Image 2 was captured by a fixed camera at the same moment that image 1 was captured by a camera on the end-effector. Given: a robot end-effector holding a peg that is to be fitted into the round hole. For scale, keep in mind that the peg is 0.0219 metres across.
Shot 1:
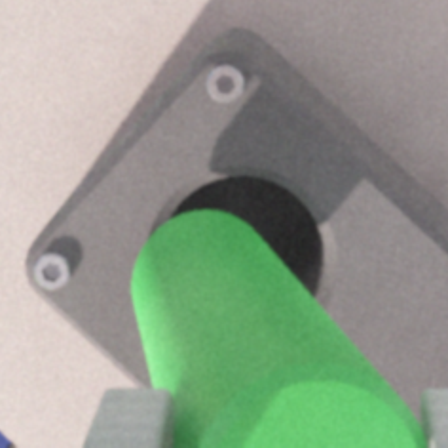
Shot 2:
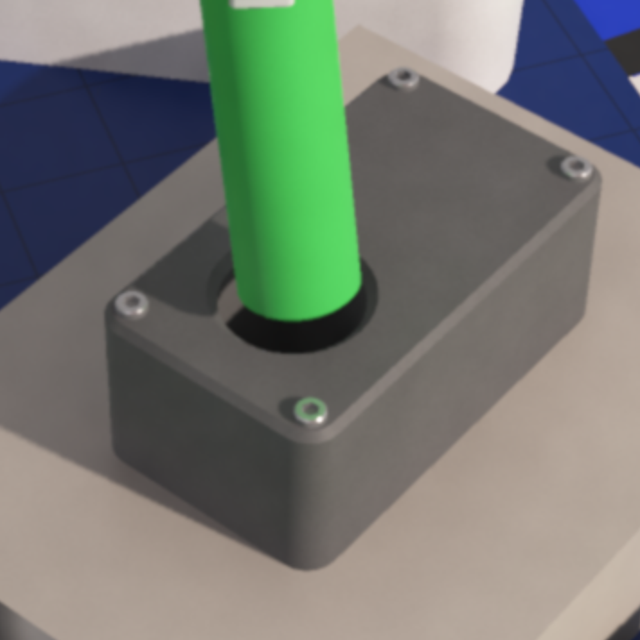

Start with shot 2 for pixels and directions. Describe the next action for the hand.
Swing the peg's tail end 6° right and 11° closer to the camera, pivoting on its tip. Shift the peg 5.6 mm farther from the camera. Then slide it straight in.
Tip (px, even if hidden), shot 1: (202, 280)
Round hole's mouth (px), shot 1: (241, 262)
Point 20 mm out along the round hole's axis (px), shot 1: (234, 306)
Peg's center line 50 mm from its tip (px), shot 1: (255, 382)
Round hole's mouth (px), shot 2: (292, 292)
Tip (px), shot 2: (299, 289)
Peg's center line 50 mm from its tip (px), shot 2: (271, 42)
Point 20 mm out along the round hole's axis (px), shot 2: (293, 212)
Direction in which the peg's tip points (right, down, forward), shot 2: [0.10, 0.82, 0.56]
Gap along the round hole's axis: 6.4 mm
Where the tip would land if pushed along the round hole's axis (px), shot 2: (298, 314)
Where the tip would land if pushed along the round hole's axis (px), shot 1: (205, 267)
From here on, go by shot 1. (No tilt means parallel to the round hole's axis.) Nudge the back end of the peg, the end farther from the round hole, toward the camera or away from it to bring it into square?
Away from it
